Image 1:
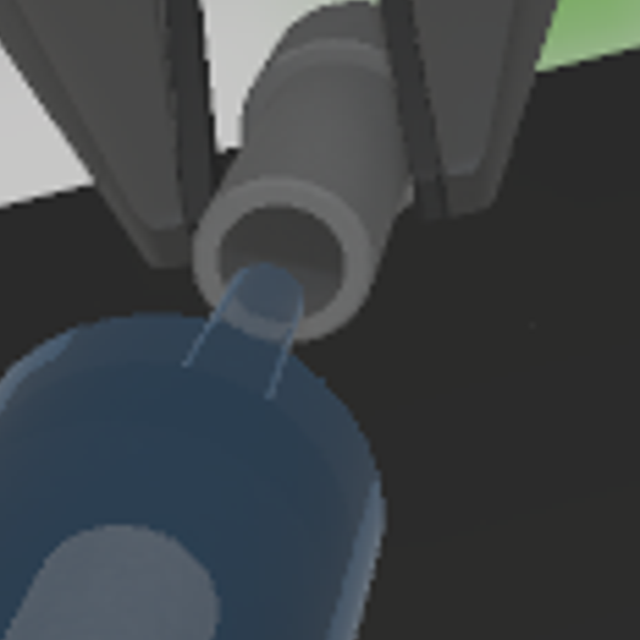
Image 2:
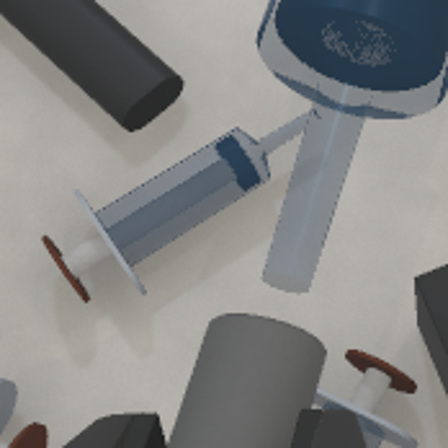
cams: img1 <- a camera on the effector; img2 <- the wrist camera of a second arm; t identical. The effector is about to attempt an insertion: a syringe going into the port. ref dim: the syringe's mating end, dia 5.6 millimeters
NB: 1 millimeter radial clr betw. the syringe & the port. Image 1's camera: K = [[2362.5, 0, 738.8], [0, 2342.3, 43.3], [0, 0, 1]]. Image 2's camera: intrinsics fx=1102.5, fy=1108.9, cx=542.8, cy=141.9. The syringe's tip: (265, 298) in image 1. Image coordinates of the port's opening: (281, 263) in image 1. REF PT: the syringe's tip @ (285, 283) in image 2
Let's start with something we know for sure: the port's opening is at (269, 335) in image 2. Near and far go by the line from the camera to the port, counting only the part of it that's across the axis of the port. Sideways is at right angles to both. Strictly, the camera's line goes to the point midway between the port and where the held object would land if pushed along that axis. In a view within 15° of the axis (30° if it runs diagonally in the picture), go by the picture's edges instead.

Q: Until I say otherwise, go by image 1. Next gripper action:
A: It's lined up and straight, so guide it straight in.
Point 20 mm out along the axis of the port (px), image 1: (213, 414)
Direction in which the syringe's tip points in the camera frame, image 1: [-0.01, -0.31, 0.95]
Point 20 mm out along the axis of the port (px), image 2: (327, 146)
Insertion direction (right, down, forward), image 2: [-0.17, 0.85, -0.49]
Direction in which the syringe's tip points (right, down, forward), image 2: [-0.17, 0.85, -0.49]
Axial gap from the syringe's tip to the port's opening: 5 mm
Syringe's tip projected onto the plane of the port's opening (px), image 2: (269, 335)
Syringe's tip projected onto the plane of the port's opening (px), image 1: (281, 263)
